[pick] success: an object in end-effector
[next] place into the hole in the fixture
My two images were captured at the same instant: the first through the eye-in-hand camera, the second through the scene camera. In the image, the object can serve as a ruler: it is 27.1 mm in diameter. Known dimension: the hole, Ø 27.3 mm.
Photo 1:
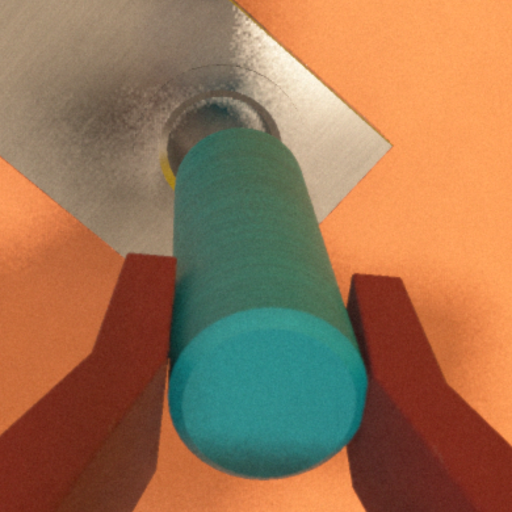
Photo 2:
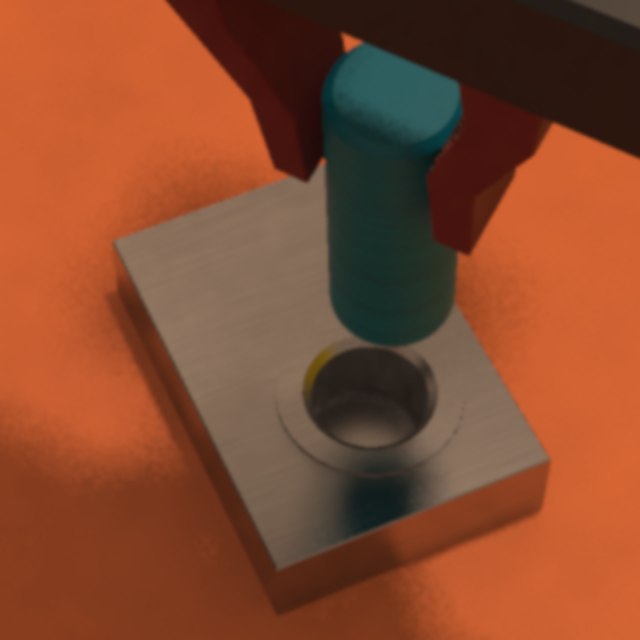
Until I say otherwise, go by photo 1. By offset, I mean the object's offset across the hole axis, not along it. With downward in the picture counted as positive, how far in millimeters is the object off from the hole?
-1.0 mm
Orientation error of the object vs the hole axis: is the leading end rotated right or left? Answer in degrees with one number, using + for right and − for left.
-1.4
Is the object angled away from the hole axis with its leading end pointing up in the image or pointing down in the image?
up
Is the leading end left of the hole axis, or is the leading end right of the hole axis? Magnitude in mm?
3.6 mm right
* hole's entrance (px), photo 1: [220, 151]
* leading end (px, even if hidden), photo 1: [238, 185]
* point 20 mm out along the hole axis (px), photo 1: [221, 169]
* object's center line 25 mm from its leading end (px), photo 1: [245, 233]
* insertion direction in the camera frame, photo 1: [-0.01, -0.22, 0.97]
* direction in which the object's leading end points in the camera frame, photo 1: [-0.04, -0.34, 0.94]
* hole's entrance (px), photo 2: [370, 391]
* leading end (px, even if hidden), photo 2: [392, 294]
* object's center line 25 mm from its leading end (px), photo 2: [393, 239]
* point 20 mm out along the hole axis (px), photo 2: [372, 344]
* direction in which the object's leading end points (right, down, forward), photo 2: [0.06, 0.48, 0.88]
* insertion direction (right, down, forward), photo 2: [0.03, 0.59, 0.81]
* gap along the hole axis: 40.5 mm
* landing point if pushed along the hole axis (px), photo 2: [386, 393]
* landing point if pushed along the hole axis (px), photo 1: [234, 147]
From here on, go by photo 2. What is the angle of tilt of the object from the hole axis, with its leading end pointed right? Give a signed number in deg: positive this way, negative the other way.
1.1
